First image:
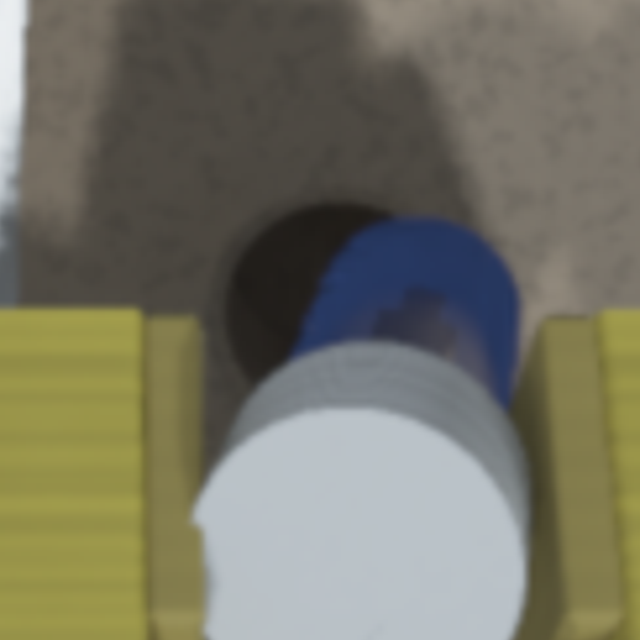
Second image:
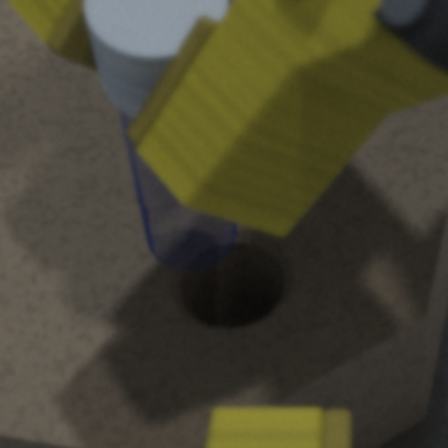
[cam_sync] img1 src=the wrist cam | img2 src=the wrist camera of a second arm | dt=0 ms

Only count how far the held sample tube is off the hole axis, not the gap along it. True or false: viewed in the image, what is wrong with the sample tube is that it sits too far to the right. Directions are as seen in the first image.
True
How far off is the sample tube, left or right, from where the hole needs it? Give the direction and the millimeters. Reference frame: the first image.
4.3 mm right
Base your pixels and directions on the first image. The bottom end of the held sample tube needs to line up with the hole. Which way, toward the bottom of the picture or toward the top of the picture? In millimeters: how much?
2.2 mm down
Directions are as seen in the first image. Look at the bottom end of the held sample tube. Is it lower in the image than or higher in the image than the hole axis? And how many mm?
2.2 mm higher
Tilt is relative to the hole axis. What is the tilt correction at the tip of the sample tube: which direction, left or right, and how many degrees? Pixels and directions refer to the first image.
Left, 7°
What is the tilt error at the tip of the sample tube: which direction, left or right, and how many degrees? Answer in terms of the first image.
Right, 7°
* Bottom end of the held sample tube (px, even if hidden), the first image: x=421, y=310
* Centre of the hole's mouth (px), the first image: x=339, y=318
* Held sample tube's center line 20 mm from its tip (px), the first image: x=394, y=413
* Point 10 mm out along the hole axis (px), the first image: x=345, y=365
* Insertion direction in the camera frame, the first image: [0.06, -0.21, 0.98]
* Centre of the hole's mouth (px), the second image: x=231, y=279
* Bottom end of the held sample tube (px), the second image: x=192, y=235
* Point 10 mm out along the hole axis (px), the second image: x=221, y=230
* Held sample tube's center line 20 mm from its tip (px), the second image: x=177, y=139
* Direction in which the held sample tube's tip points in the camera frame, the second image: [-0.03, 0.46, 0.89]
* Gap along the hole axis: 6.3 mm
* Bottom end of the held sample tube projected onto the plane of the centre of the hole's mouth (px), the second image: x=199, y=265
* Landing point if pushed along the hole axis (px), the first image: x=414, y=283
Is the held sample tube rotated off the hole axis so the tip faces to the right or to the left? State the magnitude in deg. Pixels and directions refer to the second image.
3 deg left
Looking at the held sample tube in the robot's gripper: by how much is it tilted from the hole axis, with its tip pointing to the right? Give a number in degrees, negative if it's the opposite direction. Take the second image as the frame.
-3
